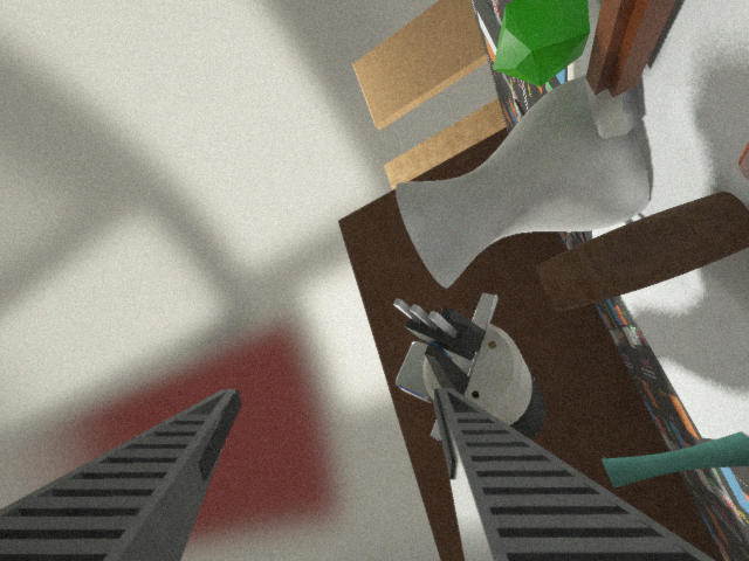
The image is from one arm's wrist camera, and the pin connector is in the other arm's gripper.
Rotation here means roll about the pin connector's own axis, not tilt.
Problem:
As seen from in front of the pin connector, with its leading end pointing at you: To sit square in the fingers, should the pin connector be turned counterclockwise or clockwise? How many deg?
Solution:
Counterclockwise, 9°
